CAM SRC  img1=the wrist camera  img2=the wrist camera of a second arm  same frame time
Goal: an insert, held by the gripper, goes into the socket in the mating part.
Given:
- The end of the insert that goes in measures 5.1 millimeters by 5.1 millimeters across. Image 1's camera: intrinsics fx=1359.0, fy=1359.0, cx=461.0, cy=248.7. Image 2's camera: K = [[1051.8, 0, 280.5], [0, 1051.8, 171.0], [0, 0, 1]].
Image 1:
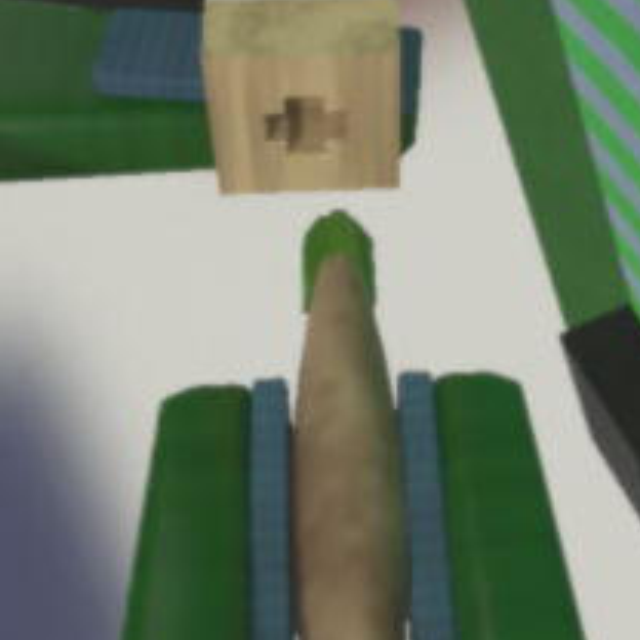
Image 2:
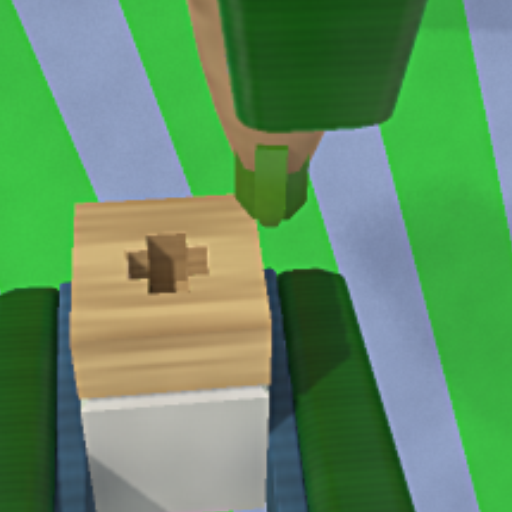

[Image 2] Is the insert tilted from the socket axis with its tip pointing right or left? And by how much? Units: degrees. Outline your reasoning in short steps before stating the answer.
Tip at (270, 214)
10 mm back along its center line: (274, 104)
If it were straight, that would be at (274, 104)
The difference has a component of 0.0 px left
At about 15.14 px/mm, that's 0.0 / 15.14 = 0.0 mm
Its back end leans asin(0.0 / 10) = 0° that way
=> 0 degrees
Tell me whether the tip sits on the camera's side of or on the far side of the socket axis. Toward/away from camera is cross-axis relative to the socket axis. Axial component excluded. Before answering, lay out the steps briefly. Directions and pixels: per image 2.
Image 2: tip at (270, 214), socket at (167, 261)
Image 1: tip at (335, 220), socket at (306, 127)
Let g be the gap along the axis, d the offset away from image 2's camera, and s the offset to the right in image 2
s ≈ 7.4 mm
In image 2 it looks 2.9 mm out along the axis: 0.7 g + 0.72 d - 0.05 s = 2.9
In image 1 it looks 2.0 mm across the axis (right is positive): 1.0 d - 0.04 s = 2.0
Solving: g = 2.3 mm, d = 2.3 mm
=> far side
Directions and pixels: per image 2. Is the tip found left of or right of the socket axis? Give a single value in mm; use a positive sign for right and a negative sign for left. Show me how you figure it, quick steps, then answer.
Tip at (270, 214), socket at (167, 261)
Gap along the axis ≈ 2.3 mm
Pushed straight in, it lands at (269, 237)
Its miss has a component of 102.2 px right
Scale that way ≈ 13.8 px/mm
Offset = 102.2 / 13.8 = 7.4 mm
=> 7.4
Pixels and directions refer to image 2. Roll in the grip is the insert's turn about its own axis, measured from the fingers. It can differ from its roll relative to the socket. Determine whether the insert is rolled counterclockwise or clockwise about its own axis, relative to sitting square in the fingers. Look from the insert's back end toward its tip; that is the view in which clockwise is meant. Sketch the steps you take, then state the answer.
Across its tip, its midline runs from (252, 213) to (288, 215)
Square in the fingers, that would run from (252, 215) to (288, 213)
So it's rolled about 10° clockwise
=> clockwise
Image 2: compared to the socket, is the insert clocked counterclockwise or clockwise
clockwise
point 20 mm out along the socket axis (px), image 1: (311, 352)
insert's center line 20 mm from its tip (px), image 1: (345, 448)
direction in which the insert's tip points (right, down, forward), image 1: [-0.09, -0.76, 0.65]
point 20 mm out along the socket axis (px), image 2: (154, 25)
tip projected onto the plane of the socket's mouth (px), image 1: (334, 198)
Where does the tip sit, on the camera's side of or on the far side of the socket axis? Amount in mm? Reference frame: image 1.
7.5 mm to the far side
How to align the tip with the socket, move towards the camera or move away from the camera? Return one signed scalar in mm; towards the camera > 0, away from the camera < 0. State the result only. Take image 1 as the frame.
7.5
